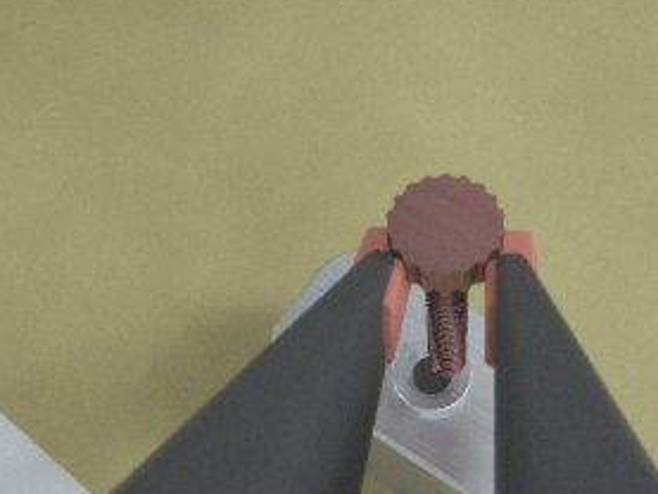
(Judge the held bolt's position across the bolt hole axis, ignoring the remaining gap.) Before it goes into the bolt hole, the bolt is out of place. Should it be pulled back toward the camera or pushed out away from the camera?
Pulled back
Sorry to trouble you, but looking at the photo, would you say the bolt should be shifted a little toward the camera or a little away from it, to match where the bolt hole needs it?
toward
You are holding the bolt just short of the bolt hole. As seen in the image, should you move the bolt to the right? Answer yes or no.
No
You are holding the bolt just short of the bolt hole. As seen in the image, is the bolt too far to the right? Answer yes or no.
Yes
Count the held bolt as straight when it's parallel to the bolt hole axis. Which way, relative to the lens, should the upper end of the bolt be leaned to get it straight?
Toward the lens
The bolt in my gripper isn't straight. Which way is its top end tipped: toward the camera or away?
Away from the camera.
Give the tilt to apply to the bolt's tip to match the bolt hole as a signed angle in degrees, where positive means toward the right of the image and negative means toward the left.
-2°
